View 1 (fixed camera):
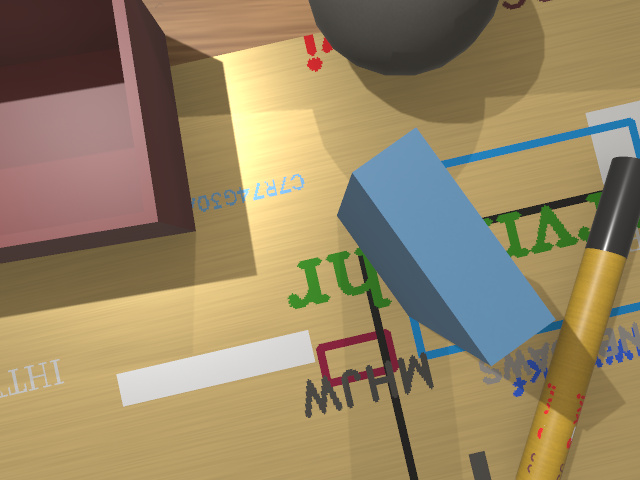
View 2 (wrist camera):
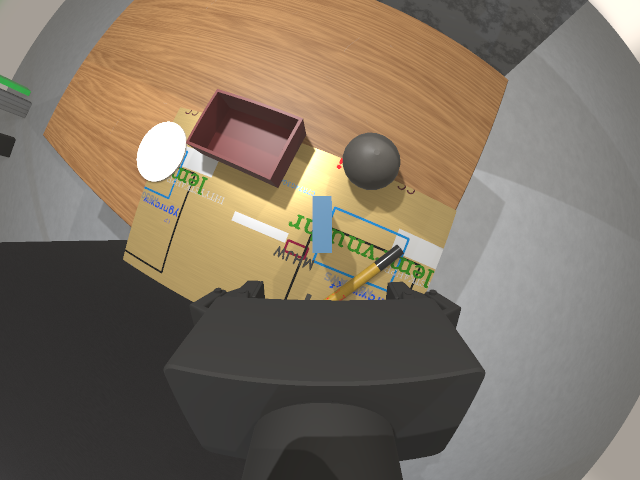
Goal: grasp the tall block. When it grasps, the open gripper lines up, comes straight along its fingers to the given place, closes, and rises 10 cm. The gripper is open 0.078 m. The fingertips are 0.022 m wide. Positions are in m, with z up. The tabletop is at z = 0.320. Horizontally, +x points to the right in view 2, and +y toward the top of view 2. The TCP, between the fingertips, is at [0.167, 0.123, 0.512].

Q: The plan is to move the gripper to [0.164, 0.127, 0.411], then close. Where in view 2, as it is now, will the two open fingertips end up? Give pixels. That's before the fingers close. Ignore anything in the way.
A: [284, 270] and [361, 271]

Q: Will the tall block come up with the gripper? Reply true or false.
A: false

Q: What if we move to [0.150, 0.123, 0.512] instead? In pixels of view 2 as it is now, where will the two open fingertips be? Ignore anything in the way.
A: [240, 295] and [360, 297]

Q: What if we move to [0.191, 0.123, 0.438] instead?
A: [309, 278] and [392, 278]

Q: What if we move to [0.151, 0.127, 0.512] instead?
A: [241, 288] and [361, 291]

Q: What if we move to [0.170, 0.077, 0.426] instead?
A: [289, 322] and [367, 323]

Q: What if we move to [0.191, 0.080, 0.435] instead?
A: [310, 322] and [390, 321]

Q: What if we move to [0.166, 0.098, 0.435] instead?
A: [283, 303] and [365, 304]

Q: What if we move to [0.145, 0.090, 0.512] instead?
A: [236, 340] and [351, 345]

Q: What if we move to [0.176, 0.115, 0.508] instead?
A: [279, 307] and [396, 307]
